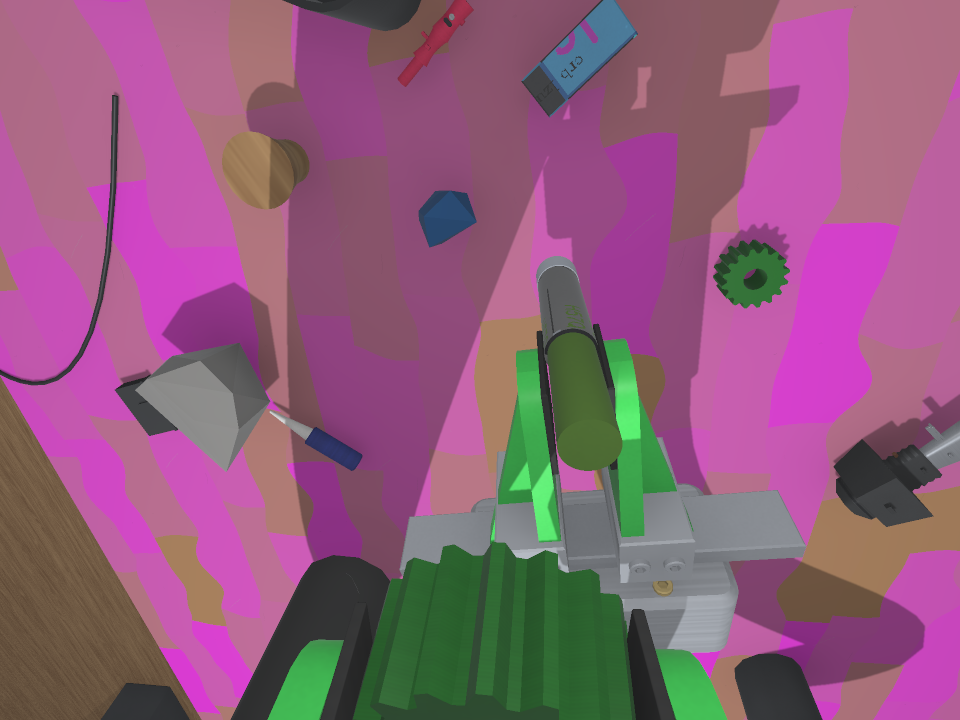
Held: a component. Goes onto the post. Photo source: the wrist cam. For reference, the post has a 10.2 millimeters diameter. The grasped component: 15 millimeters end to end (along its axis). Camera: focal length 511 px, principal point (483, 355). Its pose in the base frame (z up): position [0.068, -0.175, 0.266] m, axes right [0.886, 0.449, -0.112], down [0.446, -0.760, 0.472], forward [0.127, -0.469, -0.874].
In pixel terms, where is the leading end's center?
(504, 614)

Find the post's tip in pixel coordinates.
(589, 445)

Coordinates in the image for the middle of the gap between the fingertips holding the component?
(497, 667)

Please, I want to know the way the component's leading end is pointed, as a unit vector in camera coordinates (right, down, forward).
[0.11, -0.58, 0.81]

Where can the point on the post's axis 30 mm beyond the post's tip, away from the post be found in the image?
(624, 625)

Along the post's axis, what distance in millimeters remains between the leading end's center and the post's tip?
22 mm

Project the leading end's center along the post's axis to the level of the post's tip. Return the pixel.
(507, 493)

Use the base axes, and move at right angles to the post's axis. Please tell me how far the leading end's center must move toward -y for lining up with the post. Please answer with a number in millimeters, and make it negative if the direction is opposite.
-15

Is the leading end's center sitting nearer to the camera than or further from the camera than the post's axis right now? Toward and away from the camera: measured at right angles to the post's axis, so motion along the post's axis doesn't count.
further

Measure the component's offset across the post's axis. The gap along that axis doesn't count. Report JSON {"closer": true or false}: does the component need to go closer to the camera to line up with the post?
{"closer": true}

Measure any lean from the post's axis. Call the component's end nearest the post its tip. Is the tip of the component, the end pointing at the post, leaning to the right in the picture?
Yes

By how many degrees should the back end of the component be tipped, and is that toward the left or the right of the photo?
4°, toward the right.

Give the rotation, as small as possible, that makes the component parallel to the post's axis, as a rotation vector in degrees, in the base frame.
[-7, 0, 0]

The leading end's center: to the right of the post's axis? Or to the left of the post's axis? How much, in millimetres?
14 mm left

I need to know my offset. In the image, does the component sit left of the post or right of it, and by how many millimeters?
Left of it, 14 mm

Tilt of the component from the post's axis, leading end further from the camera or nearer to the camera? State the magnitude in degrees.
6° nearer

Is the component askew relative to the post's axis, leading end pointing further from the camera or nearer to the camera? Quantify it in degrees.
6° nearer

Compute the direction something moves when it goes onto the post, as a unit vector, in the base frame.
[-0.05, -0.02, -1.00]

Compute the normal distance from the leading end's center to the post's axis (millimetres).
17
